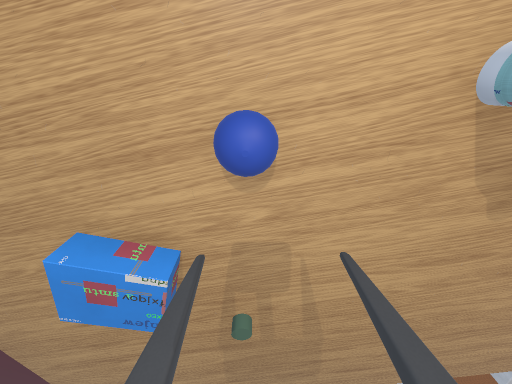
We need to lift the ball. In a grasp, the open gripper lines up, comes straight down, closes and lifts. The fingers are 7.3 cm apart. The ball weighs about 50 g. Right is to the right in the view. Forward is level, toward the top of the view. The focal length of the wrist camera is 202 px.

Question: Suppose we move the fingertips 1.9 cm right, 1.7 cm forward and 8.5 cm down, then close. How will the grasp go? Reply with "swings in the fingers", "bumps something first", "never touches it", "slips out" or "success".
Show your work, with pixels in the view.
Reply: Open fingertips: (244, 170) and (327, 169)
Their height above the table: 3.1 cm
Way in: a finger hits the ball at (243, 174).
Answer: bumps something first
